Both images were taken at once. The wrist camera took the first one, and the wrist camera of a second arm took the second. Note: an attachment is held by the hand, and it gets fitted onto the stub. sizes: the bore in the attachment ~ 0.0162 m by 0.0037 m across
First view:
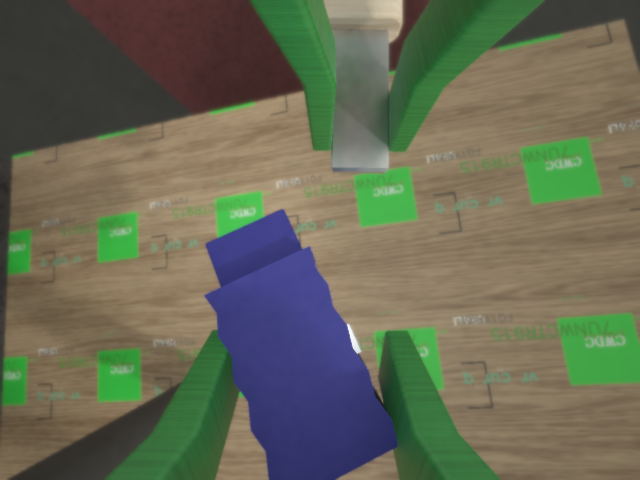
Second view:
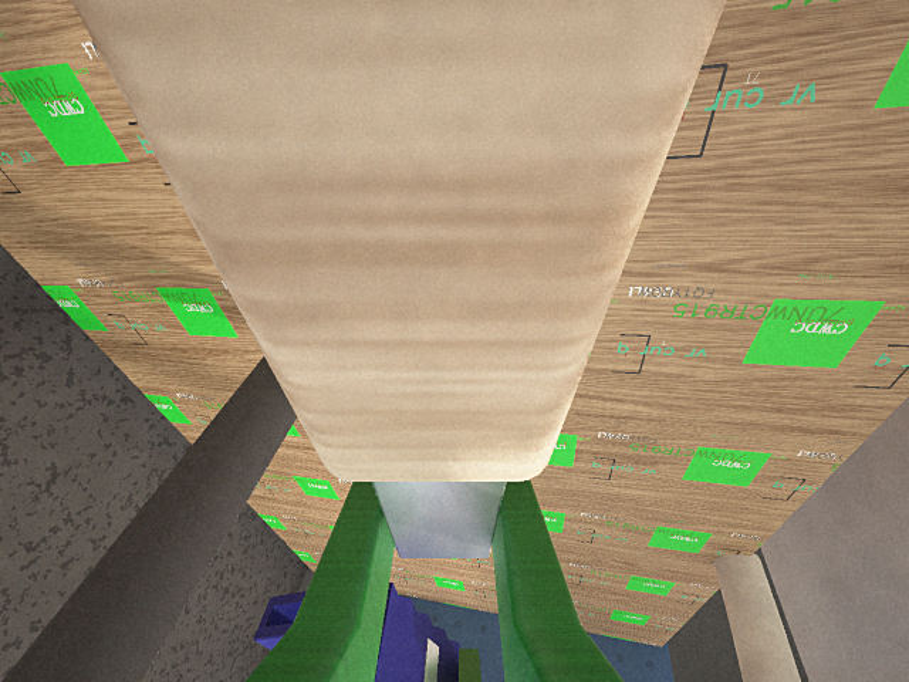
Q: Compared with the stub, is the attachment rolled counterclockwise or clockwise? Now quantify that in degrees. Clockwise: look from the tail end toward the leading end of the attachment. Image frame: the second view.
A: 1 degree counterclockwise
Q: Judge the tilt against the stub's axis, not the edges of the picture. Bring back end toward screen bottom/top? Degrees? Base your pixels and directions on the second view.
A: Toward screen top, 13°
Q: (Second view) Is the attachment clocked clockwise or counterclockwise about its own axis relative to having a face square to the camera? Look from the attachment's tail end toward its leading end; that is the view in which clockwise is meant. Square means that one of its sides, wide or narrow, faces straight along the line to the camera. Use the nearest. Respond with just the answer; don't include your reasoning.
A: clockwise
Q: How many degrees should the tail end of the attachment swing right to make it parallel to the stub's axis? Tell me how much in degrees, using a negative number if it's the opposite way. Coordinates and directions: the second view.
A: -25
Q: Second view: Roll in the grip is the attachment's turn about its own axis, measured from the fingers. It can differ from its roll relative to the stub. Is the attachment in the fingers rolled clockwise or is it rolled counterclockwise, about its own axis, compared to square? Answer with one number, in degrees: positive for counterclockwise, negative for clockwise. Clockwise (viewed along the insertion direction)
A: 3
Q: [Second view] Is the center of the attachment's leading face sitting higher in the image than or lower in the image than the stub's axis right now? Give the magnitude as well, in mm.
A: 7 mm lower
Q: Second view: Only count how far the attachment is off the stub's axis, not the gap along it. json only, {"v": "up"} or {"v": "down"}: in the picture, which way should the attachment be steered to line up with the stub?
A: {"v": "up"}
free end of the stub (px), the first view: (359, 172)
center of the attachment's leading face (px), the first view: (248, 229)
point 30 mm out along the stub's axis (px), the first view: (359, 280)
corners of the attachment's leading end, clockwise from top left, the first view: (203, 243), (283, 207), (288, 218), (217, 250)
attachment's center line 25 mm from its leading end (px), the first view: (288, 324)
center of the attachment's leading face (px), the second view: (300, 611)
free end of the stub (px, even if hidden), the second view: (444, 548)
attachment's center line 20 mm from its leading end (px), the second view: (355, 649)
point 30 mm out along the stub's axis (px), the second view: (446, 586)
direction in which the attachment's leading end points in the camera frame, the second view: [-0.43, -0.76, -0.49]
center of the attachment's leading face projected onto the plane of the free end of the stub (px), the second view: (271, 594)
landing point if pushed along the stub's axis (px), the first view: (249, 163)
